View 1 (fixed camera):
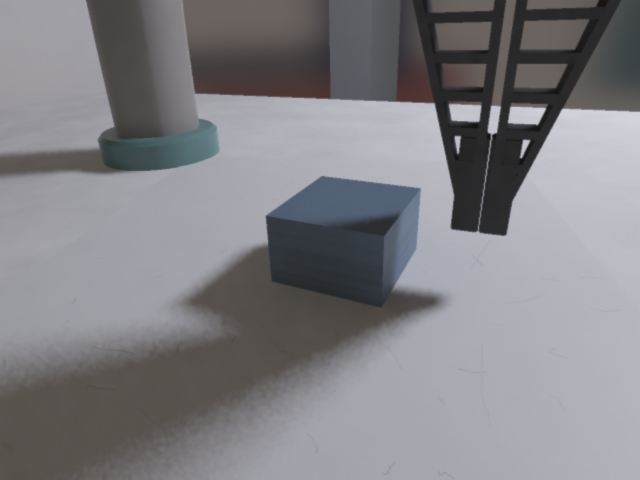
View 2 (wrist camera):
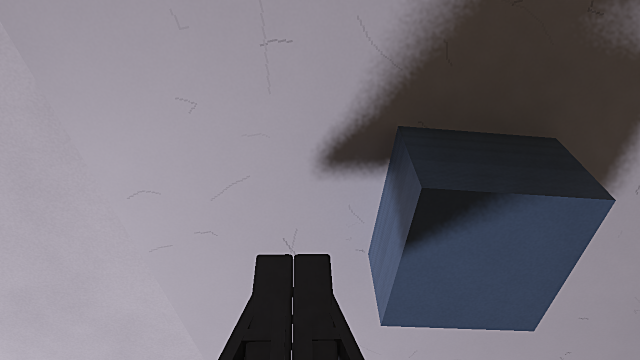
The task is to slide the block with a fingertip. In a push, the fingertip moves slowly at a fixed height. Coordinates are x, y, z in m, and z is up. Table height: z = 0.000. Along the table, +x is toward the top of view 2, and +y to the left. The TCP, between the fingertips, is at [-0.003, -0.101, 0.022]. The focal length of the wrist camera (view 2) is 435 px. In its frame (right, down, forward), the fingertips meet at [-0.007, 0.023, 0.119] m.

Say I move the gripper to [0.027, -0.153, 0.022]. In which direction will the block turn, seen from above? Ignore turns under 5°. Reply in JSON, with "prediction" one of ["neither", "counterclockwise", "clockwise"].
{"prediction": "clockwise"}
